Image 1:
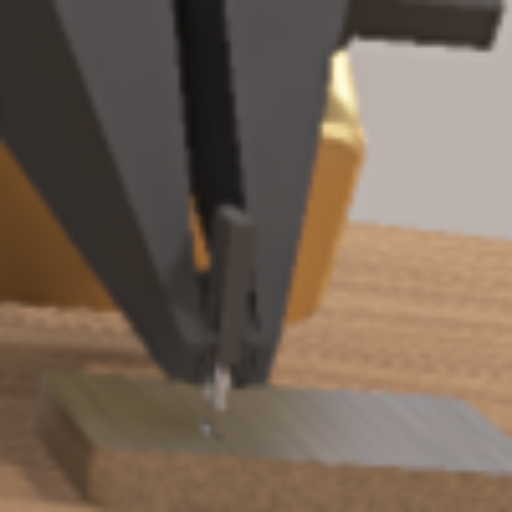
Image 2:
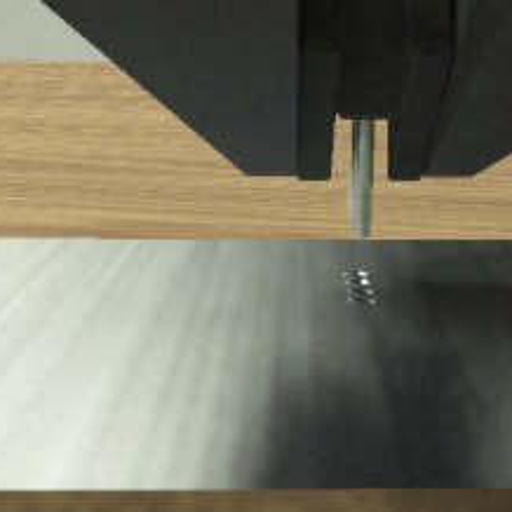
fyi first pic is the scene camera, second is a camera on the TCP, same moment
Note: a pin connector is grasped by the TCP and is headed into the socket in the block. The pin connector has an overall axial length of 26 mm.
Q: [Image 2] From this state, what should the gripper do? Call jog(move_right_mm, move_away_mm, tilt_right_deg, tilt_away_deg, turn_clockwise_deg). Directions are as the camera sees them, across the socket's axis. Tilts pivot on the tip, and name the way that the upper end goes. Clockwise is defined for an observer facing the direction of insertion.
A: jog(0.0, -0.2, 0, 0, 0)
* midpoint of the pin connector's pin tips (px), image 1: (214, 402)
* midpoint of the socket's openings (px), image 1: (211, 429)
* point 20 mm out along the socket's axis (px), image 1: (227, 286)
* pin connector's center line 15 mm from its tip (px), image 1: (226, 295)
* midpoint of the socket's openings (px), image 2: (357, 286)
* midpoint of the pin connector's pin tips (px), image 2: (359, 224)
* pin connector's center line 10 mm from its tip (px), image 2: (364, 41)
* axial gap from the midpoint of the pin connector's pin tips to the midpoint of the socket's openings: 3.8 mm
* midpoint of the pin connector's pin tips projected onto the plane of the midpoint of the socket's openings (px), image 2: (357, 286)
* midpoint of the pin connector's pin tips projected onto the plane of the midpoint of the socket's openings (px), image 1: (211, 429)
